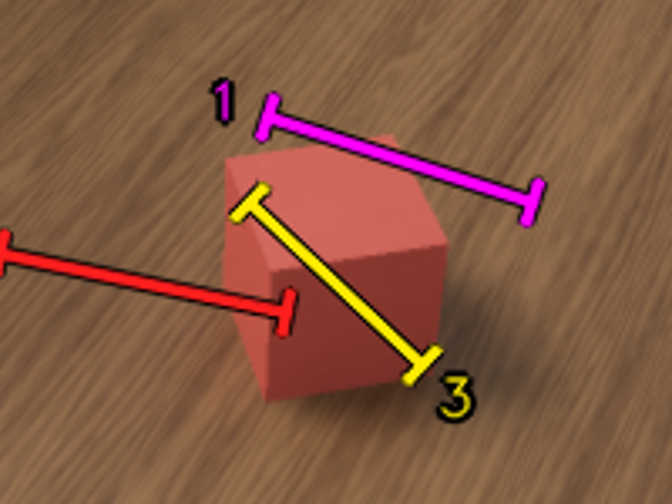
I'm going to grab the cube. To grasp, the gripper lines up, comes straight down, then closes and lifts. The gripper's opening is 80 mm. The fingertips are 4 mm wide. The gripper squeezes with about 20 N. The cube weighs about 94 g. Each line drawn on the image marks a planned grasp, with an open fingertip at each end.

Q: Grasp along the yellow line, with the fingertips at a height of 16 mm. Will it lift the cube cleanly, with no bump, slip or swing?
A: Yes
